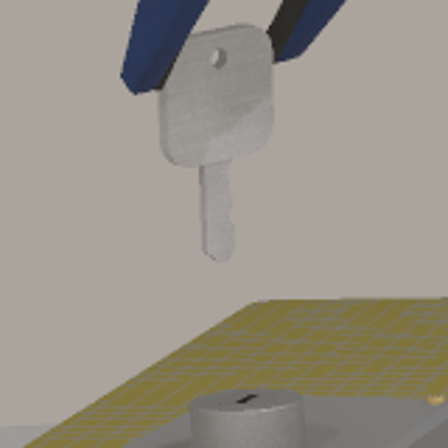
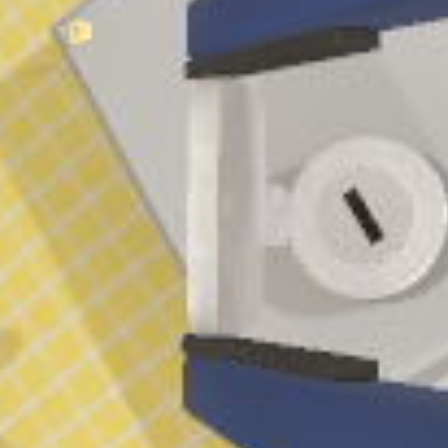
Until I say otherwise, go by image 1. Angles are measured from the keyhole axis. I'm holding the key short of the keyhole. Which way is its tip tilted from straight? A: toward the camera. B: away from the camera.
B
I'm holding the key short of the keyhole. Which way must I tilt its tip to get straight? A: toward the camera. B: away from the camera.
A
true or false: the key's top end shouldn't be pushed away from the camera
false
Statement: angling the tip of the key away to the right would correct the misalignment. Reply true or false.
true
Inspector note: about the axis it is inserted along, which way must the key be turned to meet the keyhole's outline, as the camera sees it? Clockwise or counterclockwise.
counterclockwise
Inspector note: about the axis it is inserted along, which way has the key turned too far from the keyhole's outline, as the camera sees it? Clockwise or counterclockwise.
clockwise
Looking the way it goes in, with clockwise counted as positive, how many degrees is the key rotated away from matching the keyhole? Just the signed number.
+33
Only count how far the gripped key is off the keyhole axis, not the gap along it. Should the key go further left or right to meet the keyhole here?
right
